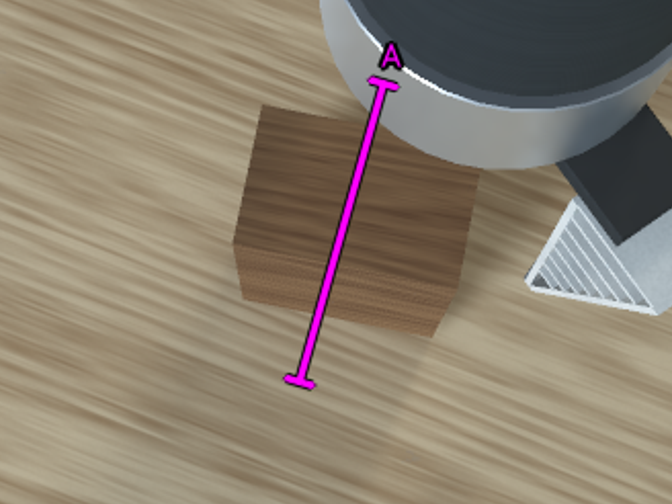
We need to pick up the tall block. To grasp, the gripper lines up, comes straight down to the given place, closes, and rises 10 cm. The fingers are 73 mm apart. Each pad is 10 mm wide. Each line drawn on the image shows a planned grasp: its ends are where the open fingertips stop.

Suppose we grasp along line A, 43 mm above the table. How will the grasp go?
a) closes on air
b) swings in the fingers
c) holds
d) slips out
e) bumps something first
c
